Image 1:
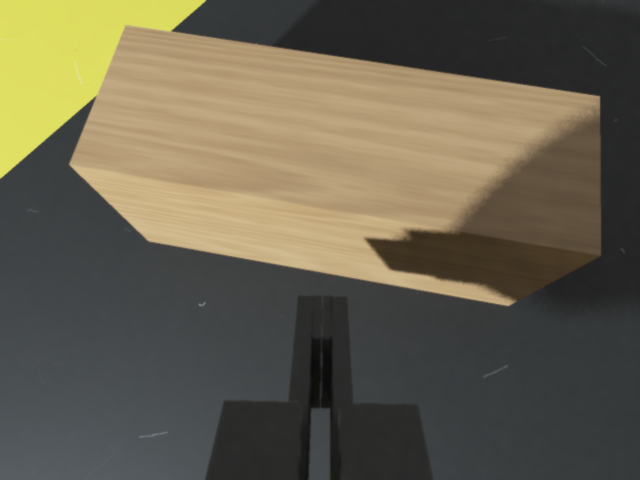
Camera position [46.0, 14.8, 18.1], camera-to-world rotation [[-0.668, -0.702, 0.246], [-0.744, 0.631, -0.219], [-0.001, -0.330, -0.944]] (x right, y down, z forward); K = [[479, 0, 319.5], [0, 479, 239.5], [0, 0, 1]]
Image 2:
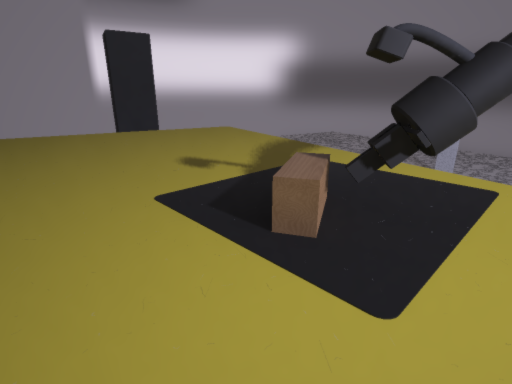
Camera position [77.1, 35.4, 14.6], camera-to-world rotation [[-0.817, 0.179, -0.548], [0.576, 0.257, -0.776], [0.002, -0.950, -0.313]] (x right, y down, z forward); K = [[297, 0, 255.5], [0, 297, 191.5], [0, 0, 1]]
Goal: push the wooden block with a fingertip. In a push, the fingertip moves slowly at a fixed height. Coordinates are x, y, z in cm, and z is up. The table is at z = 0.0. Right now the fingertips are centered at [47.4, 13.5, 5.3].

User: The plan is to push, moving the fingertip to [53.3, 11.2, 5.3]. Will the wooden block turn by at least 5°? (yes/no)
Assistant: yes

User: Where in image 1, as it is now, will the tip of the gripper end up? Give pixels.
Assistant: [247, 138]

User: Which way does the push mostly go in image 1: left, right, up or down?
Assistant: up
